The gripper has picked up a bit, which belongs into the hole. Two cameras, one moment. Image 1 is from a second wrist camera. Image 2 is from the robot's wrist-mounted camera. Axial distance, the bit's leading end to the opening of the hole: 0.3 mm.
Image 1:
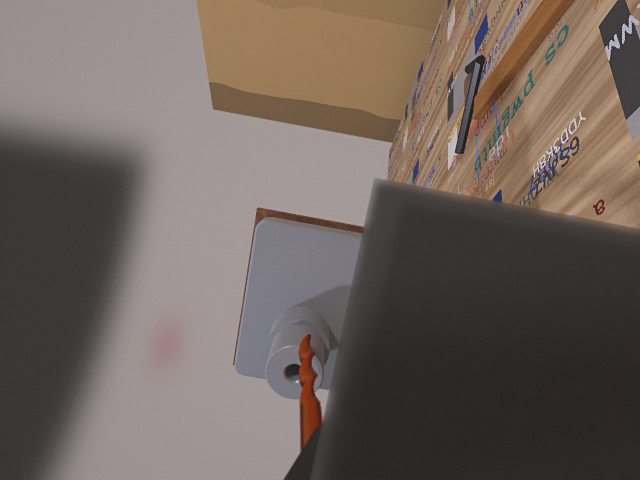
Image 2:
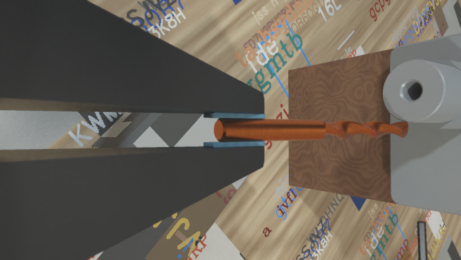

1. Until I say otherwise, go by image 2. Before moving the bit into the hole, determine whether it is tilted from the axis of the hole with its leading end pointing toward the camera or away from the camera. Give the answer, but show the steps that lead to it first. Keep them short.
If it were straight, the bit would be seen about 28° from end-on
It's seen about 33° from end-on
Its rear end leans 33 - 28 = 5° away from the camera, so its leading end points toward the camera
Answer: Toward
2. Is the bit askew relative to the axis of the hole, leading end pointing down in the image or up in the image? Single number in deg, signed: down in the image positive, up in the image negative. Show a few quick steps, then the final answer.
Leading end at (404, 129)
50 mm back along its center line: (284, 129)
If it were straight, that would be at (295, 129)
The difference has a component of 1.8 px down in the image
At about 4.06 px/mm, that's 1.8 / 4.06 = 0.4 mm
Its rear end leans asin(0.4 / 50) = 0° that way
Answer: 0
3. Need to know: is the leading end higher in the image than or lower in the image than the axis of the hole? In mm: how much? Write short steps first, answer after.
Leading end at (404, 129), hole at (411, 90)
Gap along the axis ≈ 0.3 mm
Pushed straight in, it lands at (405, 129)
Its miss has a component of 39.2 px down in the image
Scale that way ≈ 3.12 px/mm
Offset = 39.2 / 3.12 = 12.6 mm
Answer: Lower, 12.6 mm
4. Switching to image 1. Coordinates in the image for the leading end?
(306, 341)
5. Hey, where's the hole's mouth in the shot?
(294, 373)
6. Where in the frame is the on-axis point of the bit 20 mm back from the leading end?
(308, 371)
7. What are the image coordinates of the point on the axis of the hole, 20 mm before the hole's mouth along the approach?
(289, 407)
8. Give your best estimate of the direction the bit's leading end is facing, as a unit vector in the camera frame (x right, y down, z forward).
[-0.06, -0.21, 0.98]
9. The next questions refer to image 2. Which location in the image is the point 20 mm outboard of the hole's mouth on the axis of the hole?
(375, 86)
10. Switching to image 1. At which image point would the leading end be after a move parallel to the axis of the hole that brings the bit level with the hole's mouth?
(306, 340)
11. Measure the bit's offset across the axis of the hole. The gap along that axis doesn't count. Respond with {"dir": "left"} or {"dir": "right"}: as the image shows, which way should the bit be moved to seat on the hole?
{"dir": "left"}
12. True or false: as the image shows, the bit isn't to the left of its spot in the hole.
True
